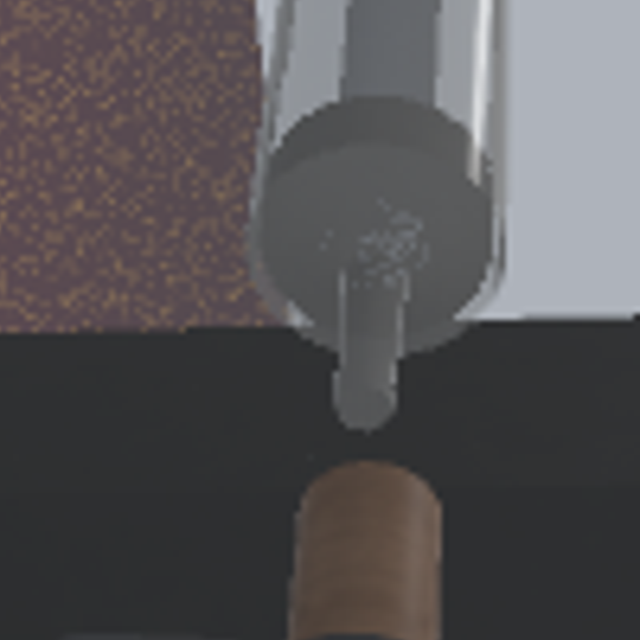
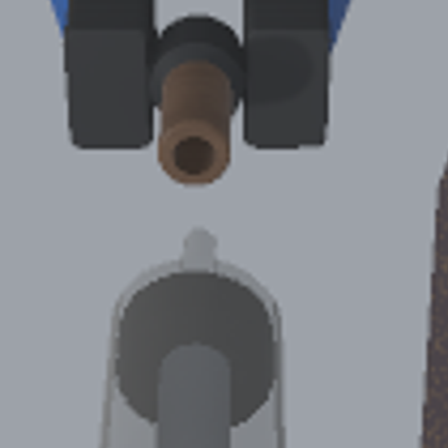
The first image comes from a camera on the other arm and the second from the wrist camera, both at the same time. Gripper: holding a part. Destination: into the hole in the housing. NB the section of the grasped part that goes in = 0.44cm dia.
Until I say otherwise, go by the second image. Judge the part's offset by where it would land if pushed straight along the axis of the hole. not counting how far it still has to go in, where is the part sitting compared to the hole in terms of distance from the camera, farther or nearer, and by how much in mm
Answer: farther, 3.0 mm
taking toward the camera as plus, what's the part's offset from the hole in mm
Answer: -3.0 mm
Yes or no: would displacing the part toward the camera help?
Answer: Yes
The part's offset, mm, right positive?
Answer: 1.0 mm
